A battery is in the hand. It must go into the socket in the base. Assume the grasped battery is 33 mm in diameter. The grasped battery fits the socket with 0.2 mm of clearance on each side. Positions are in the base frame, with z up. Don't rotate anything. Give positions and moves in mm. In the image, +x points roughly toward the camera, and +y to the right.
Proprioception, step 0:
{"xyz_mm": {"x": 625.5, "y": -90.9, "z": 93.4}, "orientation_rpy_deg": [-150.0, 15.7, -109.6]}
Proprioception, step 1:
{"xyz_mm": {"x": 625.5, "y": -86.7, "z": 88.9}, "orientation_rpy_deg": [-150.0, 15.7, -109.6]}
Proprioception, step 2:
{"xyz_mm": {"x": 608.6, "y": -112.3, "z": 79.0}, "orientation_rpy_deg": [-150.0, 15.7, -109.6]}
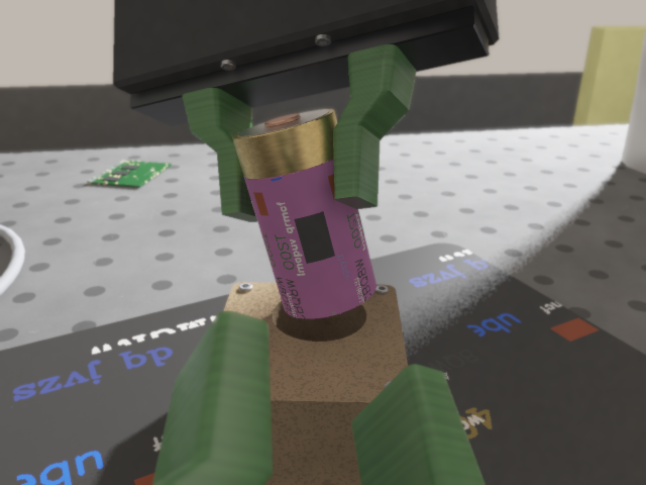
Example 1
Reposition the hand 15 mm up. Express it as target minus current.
{"x": 0.0, "y": 0.0, "z": 15.0}
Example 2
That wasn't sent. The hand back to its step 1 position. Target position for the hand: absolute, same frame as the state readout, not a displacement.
{"x": 625.5, "y": -86.7, "z": 88.9}
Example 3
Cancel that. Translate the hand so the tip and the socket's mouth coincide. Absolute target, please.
{"x": 607.6, "y": -116.1, "z": 70.9}
